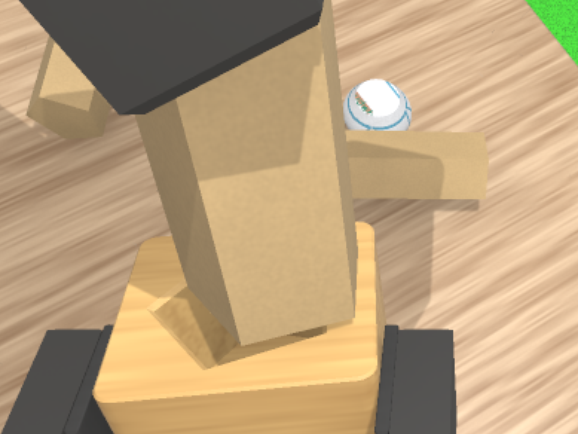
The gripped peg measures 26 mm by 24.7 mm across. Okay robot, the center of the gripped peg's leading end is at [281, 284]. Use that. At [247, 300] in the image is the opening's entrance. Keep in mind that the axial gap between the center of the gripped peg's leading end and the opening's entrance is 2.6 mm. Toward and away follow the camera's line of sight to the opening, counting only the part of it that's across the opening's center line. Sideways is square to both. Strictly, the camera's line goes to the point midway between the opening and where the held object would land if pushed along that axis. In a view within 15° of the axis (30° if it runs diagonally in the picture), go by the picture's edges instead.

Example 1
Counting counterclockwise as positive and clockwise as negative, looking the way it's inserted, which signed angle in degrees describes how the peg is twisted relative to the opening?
-2°
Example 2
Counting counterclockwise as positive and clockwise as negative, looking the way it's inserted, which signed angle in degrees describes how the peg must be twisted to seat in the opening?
2°
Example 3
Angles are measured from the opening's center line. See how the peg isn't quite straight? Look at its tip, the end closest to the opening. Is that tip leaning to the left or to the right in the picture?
Left
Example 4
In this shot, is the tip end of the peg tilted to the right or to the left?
It's tilted to the left.
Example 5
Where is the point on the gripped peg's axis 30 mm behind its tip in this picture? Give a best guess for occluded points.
[244, 94]
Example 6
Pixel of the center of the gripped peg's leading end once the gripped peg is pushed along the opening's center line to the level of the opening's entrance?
[285, 298]
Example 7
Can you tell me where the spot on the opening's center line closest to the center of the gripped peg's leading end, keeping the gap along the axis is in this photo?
[243, 286]
